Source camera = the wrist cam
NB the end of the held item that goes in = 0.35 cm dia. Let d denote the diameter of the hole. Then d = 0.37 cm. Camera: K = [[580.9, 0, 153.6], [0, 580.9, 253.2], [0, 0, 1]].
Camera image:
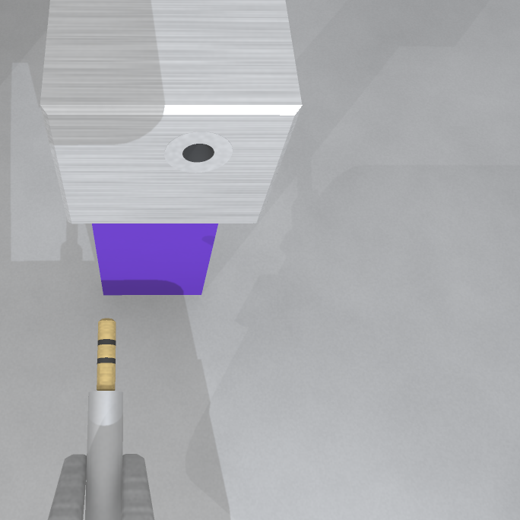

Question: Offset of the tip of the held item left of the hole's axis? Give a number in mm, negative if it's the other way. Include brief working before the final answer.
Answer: Tip at (107, 319), hole at (198, 153)
Gap along the axis ≈ 1.5 mm
Pushed straight in, it lands at (107, 312)
Its miss has a component of 85.3 px left
Scale that way ≈ 6.38 px/mm
Offset = 85.3 / 6.38 = 13.4 mm
Answer: 13.4
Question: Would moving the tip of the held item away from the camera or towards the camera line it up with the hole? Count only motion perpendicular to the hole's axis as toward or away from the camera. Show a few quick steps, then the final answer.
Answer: Tip at (107, 319), hole at (198, 153)
Gap along the axis ≈ 1.5 mm
Pushed straight in, it lands at (107, 312)
Its miss has a component of 148.8 px away from the camera
Scale that way ≈ 2.83 px/mm
Offset = 148.8 / 2.83 = 52.6 mm
Answer: towards
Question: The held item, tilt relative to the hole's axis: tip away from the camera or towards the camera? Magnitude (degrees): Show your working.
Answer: If it were straight, the held item would be seen about 70° from end-on
It's seen about 76° from end-on
Its tail end leans 76 - 70 = 6° away from the camera, so its tip points towards the camera
Answer: 6° towards
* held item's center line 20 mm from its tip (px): (105, 426)
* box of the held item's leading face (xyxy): [100, 318, 113, 321]
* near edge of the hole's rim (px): (199, 143)
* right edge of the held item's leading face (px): (113, 319)
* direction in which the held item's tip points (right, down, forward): [-0.01, -0.94, 0.34]
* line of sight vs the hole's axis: 54°
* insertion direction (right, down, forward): [-0.01, -0.90, 0.44]
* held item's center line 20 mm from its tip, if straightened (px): (104, 424)
